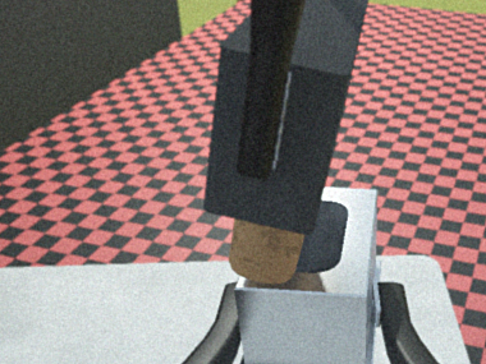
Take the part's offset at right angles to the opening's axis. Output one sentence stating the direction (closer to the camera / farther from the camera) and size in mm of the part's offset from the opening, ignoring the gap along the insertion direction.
The part is 8.6 mm closer to the camera.
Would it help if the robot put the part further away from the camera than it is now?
Yes
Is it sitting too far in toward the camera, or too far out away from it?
Too far in toward the camera
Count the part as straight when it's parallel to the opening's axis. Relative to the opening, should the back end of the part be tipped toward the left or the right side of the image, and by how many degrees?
Toward the left side, 12.9 degrees
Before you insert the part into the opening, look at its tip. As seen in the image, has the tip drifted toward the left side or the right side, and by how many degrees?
The left side, 12.9 degrees
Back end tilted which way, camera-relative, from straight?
Away from the camera.
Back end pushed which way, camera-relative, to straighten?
Toward the camera.
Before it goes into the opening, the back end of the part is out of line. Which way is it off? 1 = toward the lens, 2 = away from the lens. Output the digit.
2
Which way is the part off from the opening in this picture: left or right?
left
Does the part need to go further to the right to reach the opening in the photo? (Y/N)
Y
